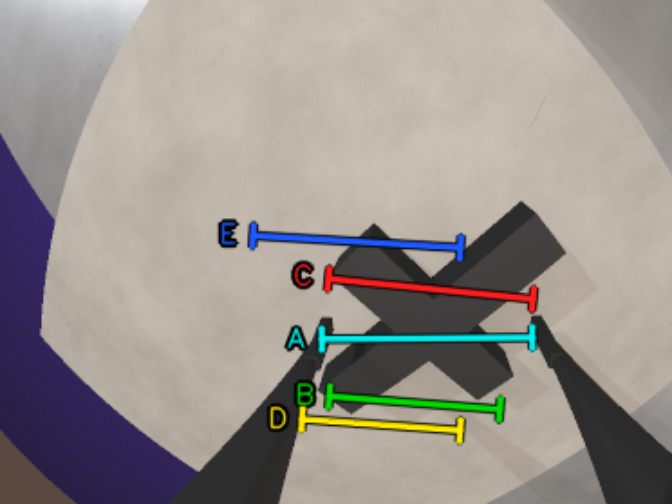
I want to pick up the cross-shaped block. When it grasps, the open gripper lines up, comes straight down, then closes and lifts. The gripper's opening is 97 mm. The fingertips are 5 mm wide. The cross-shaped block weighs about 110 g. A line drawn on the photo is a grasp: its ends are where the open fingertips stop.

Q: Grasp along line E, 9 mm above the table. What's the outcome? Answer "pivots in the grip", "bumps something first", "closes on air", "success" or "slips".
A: bumps something first
